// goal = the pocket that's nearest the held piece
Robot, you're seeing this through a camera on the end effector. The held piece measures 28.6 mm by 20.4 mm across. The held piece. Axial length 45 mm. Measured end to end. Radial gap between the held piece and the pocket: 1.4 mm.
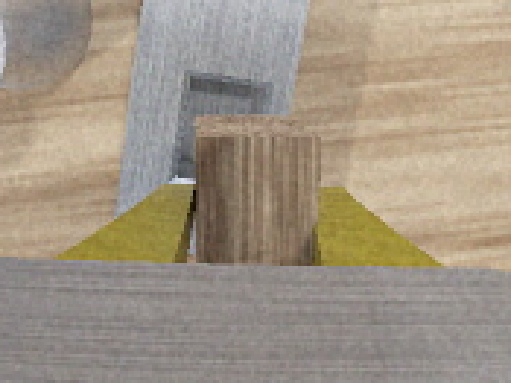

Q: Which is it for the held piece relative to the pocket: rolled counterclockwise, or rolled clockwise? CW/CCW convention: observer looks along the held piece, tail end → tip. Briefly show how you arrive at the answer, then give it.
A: Across its tip, its midline runs from [193, 180] to [286, 179]
Matched to the pocket, that would run from [194, 174] to [285, 186]
So it's rolled about 8° counterclockwise
Answer: Counterclockwise
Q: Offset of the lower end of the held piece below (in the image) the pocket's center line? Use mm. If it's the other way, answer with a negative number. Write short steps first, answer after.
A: Tip at [240, 180], pocket at [221, 134]
Gap along the axis ≈ 66.5 mm
Pushed straight in, it lands at [231, 127]
Its miss has a component of 6.8 px up in the image
Scale that way ≈ 3.27 px/mm
Offset = 6.8 / 3.27 = 2.1 mm
Answer: -2.1
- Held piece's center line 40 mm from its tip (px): [256, 217]
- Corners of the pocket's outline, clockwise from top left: [190, 77], [267, 88], [250, 189], [175, 178]
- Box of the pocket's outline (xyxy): [175, 77, 267, 189]
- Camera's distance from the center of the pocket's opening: 24.2 cm
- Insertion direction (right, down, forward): [-0.09, -0.25, 0.96]
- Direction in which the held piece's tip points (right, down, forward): [-0.11, -0.17, 0.98]
